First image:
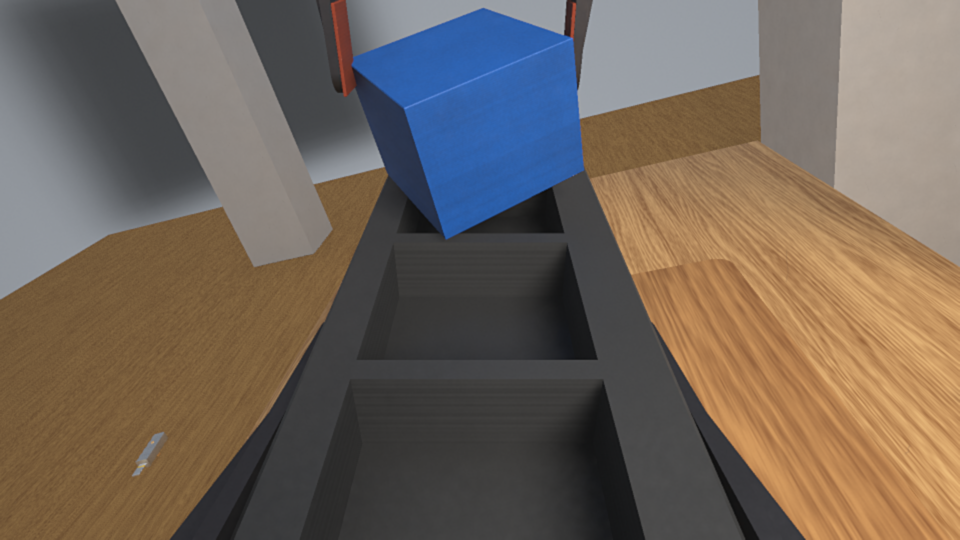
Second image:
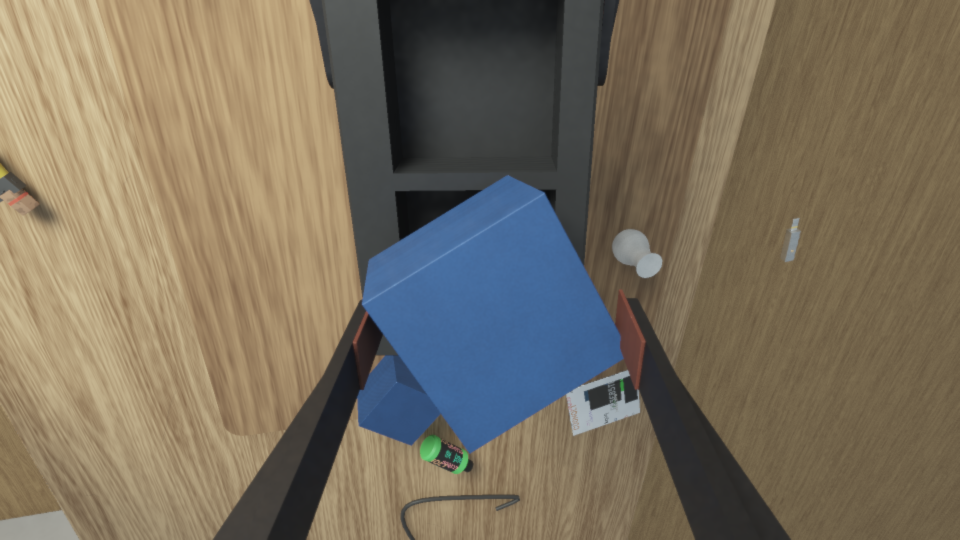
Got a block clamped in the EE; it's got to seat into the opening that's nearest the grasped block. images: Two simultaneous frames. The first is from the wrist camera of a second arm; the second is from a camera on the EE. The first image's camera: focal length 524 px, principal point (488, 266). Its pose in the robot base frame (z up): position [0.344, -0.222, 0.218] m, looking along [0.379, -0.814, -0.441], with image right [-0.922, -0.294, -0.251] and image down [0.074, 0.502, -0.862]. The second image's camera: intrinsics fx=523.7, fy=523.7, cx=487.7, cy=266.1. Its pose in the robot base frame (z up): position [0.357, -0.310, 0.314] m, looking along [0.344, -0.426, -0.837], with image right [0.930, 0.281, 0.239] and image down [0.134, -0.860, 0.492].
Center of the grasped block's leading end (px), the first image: (479, 172)
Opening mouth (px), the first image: (481, 198)
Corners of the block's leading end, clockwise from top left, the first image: (387, 174), (504, 121), (584, 170), (446, 240)
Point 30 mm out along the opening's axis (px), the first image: (480, 116)
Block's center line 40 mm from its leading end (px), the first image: (453, 64)
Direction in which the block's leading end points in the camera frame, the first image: [0.19, 0.73, 0.66]
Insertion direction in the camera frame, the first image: [0.00, 0.85, 0.52]
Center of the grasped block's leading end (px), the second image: (478, 282)
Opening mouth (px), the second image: (477, 262)
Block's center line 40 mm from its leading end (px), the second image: (501, 324)
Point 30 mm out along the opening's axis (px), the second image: (473, 305)
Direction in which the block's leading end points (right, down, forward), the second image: [-0.18, -0.27, 0.95]
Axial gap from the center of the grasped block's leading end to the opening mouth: 9.0 mm
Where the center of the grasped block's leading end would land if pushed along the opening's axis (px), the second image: (479, 270)
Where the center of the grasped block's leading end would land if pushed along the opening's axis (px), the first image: (479, 195)
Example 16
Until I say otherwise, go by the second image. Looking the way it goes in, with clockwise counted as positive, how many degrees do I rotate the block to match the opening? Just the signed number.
+28
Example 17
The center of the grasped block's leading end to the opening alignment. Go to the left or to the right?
Left
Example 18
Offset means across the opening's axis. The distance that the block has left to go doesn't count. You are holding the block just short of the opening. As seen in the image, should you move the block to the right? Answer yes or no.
No
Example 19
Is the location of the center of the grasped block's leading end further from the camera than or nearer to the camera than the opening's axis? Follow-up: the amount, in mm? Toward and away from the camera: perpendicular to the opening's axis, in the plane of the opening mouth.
Further, 3.0 mm
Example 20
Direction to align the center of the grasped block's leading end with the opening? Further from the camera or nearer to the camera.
Nearer
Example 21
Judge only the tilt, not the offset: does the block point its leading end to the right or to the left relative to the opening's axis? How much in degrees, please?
Left, 10 degrees
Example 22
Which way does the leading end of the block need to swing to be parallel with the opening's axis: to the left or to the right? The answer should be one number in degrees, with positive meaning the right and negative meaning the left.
10
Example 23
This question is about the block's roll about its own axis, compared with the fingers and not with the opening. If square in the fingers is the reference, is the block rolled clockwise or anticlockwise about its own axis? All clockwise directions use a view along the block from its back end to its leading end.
Anticlockwise
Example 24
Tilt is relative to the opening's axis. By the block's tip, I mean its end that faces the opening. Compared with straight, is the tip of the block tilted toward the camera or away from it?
The tip is tilted 11° away from the camera.
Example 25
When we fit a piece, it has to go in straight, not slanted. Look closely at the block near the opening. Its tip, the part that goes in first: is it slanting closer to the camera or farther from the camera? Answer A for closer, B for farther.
B
